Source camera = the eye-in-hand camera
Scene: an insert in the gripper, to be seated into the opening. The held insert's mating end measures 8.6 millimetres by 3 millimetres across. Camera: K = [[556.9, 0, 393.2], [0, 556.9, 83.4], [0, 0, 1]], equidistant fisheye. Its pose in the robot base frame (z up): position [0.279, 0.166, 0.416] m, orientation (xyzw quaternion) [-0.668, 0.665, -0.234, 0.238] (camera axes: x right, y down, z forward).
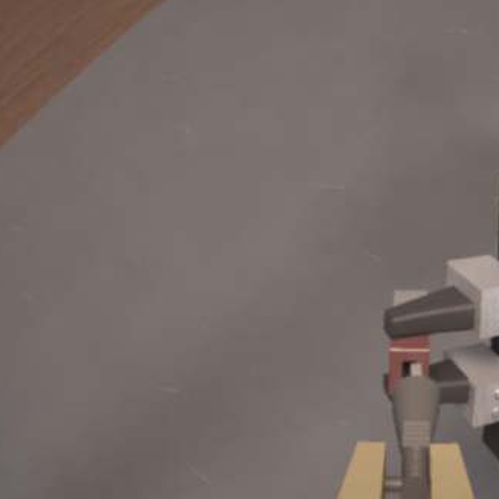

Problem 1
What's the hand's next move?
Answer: Shift the insert 2 mm to the left. Then slide it straight in.
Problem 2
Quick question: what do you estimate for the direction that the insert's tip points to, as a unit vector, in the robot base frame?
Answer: [0.66, -0.03, -0.75]
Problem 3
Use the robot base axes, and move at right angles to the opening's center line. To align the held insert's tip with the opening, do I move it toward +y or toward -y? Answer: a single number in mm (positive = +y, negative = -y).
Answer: +2
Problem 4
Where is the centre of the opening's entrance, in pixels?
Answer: [408, 373]
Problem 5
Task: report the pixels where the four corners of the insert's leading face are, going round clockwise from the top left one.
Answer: [411, 363], [421, 364], [420, 385], [411, 385]
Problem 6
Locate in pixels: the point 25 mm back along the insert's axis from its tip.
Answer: [415, 422]
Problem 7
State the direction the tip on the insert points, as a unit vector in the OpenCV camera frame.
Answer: [0.04, -0.04, 1.00]
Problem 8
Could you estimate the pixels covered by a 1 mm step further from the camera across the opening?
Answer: 2.7
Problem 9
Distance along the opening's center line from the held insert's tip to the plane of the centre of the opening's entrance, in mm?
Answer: 1 mm
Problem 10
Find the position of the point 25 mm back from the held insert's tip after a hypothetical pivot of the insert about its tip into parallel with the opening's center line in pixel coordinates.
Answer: [415, 422]
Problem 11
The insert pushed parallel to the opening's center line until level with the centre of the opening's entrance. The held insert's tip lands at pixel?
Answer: [416, 373]
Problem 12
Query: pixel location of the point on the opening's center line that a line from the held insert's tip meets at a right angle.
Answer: [408, 374]
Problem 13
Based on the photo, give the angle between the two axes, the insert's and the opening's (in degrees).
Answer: 0
